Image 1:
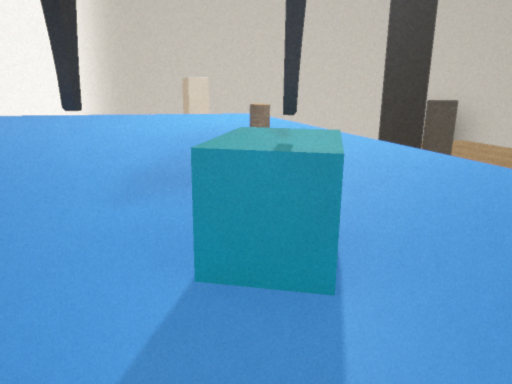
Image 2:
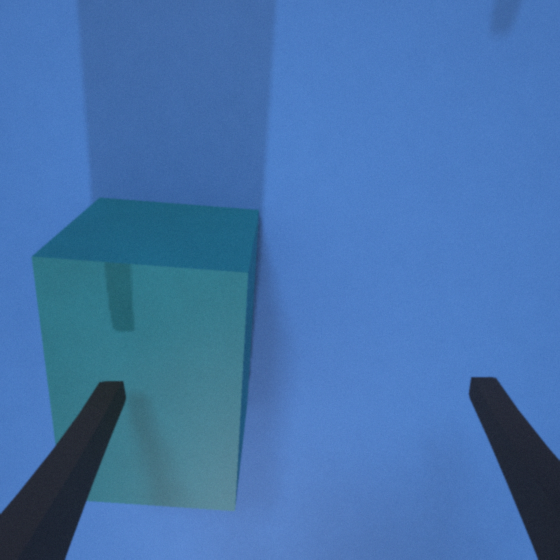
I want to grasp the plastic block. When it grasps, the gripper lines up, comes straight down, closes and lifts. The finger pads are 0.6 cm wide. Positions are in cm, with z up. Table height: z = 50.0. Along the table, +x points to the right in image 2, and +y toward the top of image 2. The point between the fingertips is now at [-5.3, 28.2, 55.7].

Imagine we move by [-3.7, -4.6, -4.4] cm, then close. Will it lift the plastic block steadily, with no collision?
Yes.

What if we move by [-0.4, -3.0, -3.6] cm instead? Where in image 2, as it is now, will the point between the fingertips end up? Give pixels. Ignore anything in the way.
[281, 398]

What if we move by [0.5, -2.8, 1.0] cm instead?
[315, 512]

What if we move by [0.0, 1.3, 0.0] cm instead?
[296, 337]

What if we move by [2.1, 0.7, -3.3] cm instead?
[369, 294]

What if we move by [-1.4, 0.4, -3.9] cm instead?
[245, 296]

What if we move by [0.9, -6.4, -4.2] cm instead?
[319, 467]

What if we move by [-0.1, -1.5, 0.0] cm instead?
[293, 440]
